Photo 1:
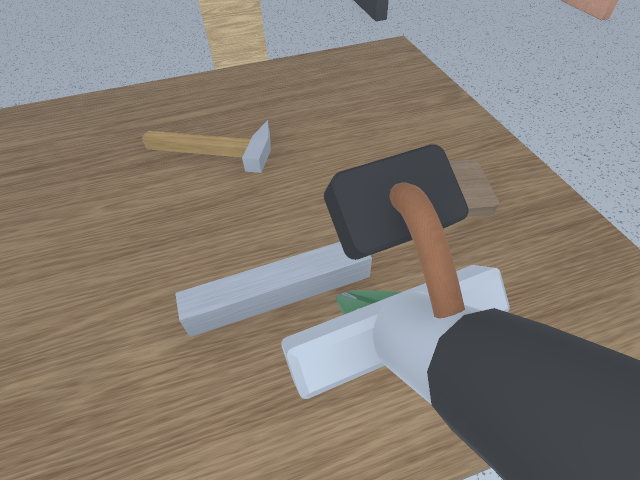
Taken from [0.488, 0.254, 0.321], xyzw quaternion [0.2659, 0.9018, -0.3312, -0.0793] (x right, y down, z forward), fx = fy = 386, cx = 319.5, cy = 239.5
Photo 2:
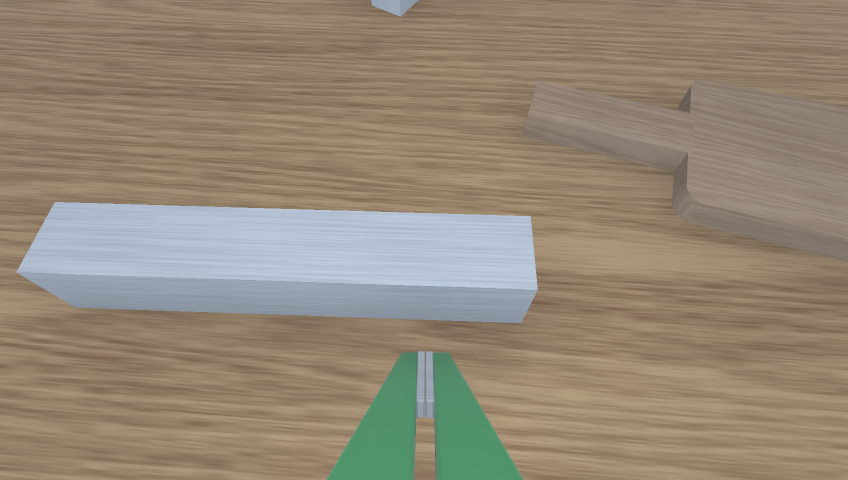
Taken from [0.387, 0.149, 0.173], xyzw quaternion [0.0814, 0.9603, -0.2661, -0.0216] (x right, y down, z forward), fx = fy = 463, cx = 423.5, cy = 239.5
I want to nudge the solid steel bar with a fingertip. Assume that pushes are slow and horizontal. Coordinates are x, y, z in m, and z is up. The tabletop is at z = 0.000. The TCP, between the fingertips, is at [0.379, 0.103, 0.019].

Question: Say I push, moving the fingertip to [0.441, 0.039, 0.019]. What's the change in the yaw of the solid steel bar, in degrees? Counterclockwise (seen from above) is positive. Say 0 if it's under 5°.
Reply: 0

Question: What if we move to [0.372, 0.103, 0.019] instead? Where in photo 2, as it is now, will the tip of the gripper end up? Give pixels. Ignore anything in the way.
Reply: [447, 354]

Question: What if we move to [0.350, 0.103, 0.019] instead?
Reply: [509, 344]

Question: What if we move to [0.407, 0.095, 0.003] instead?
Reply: [347, 361]
